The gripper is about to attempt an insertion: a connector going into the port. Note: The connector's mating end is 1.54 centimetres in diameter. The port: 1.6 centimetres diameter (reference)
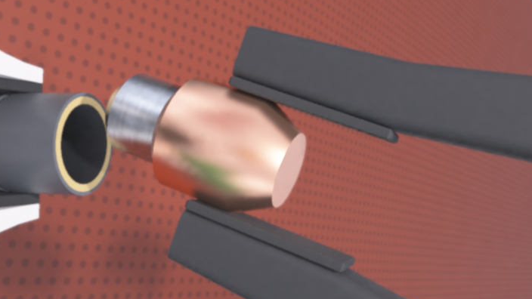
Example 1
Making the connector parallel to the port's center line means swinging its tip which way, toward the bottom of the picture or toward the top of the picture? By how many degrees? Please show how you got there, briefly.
Tip at [122, 108]
30 mm back along its center line: [262, 160]
If it were straight, that would be at [271, 107]
The difference has a component of 52.5 px toward the bottom of the picture
At about 5.6 px/mm, that's 52.5 / 5.6 = 9.4 mm
Its tail end leans asin(9.4 / 30) = 18° that way, so its tip points toward the top of the picture
So: 18° down
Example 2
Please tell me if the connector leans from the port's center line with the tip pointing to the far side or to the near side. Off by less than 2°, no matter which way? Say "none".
none
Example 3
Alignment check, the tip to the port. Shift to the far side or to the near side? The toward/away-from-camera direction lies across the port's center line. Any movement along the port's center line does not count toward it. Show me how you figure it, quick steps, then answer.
Tip at [122, 108], port at [85, 144]
Gap along the axis ≈ 9.1 mm
Pushed straight in, it lands at [81, 108]
Its miss has a component of 4.0 px to the near side
Scale that way ≈ 2.96 px/mm
Offset = 4.0 / 2.96 = 1.4 mm
So: Far side
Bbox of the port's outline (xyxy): [60, 103, 107, 184]
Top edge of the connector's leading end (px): [130, 81]
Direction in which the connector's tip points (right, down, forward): [-0.90, -0.32, 0.29]
